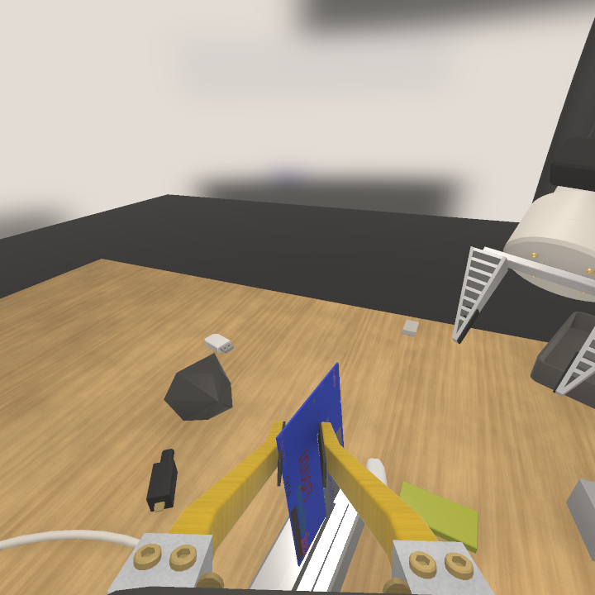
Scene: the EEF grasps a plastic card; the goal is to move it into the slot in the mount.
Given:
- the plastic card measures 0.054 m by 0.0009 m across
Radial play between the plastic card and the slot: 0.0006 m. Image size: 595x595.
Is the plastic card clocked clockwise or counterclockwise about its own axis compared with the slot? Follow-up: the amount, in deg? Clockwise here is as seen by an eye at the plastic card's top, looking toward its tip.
Clockwise, 2°
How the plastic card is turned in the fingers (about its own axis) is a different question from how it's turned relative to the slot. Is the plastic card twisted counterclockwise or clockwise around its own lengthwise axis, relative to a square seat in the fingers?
Clockwise
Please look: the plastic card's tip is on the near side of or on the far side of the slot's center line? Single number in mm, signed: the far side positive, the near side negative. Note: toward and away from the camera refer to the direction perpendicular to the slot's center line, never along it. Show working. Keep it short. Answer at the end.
Tip at x=324, y=517, slot at x=313, y=548
Gap along the axis ≈ 8.1 mm
Pushed straight in, it lands at x=324, y=525
Its miss has a component of 23.9 px to the far side
Scale that way ≈ 2.02 px/mm
Offset = 23.9 / 2.02 = 11.8 mm
=> 11.8
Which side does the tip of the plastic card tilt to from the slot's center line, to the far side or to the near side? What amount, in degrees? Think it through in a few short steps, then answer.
If it were straight, the plastic card would be seen about 29° from end-on
It's seen about 32° from end-on
Its top leans 32 - 29 = 3° to the far side, so its tip points to the near side
=> Near side, 3°
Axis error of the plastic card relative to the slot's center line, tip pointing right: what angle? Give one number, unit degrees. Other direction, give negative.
5
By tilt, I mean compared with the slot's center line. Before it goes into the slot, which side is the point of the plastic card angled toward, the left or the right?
It's angled toward the right.
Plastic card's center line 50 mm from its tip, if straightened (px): x=326, y=457
